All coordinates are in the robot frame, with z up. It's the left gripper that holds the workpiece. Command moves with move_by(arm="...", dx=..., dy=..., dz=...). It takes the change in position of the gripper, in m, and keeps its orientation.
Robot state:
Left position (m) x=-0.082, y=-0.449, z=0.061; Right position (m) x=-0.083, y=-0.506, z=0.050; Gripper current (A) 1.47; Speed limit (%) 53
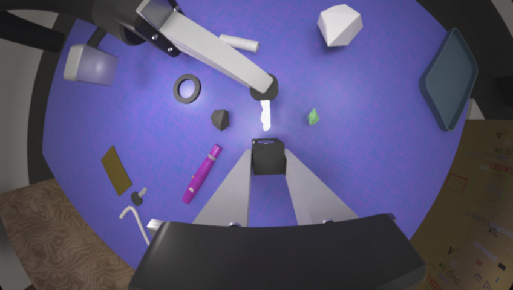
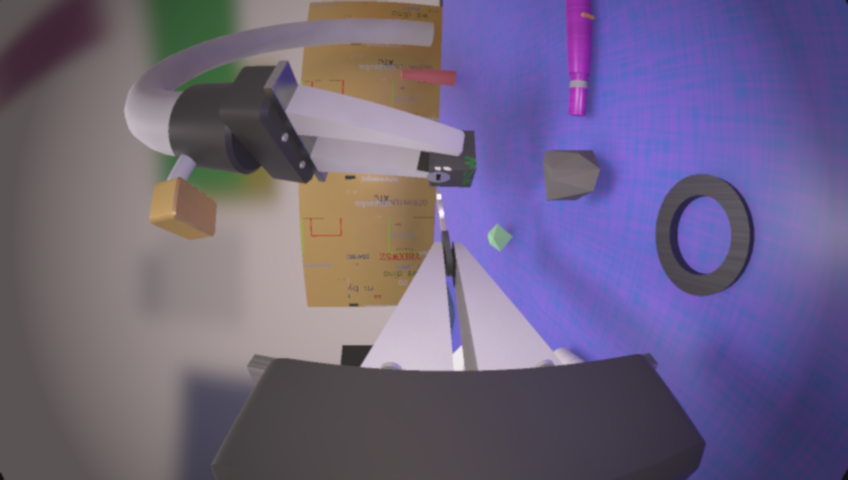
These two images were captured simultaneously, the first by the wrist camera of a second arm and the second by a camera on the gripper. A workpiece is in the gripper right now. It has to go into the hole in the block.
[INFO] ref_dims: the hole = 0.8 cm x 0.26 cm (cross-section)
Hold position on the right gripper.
move_by(arm="right", dx=0.000, dy=0.000, dz=0.000)
